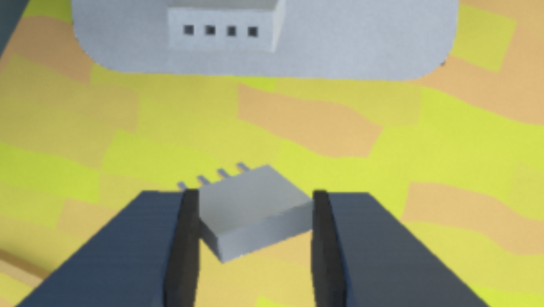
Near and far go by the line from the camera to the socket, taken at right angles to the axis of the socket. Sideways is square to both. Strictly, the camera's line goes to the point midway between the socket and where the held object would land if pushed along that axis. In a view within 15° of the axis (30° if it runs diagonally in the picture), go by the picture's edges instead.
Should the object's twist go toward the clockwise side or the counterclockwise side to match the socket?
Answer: clockwise
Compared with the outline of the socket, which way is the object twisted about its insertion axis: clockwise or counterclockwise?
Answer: It's twisted counterclockwise.
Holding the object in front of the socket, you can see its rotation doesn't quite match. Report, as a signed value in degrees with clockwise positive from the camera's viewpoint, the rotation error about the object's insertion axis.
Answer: -11 degrees
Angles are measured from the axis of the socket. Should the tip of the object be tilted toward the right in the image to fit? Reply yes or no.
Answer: yes
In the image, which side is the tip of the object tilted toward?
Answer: Left
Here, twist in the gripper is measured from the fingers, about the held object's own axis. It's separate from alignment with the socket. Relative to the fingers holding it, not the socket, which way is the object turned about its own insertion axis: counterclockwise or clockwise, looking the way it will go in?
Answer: Counterclockwise
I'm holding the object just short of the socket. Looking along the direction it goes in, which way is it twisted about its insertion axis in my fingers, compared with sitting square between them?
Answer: Counterclockwise
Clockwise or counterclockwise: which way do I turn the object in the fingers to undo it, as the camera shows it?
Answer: clockwise
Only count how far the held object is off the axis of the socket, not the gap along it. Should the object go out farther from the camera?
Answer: No
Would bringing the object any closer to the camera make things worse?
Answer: No
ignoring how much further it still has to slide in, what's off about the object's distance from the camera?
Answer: it's too far
